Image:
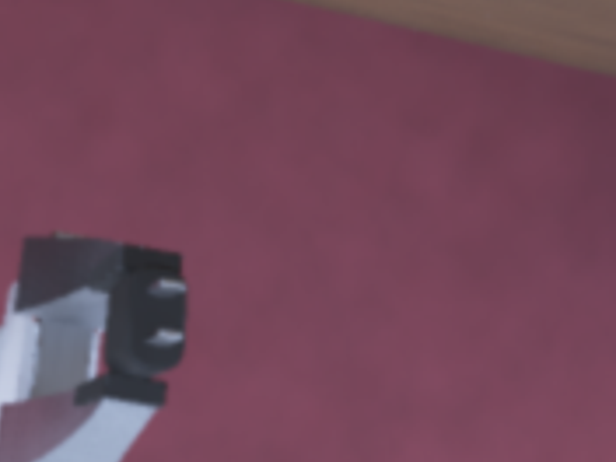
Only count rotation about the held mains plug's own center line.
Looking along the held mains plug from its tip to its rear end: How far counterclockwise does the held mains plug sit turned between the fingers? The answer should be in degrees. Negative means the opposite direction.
4
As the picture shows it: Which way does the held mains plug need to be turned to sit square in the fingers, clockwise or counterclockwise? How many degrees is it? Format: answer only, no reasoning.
Clockwise, 4 degrees
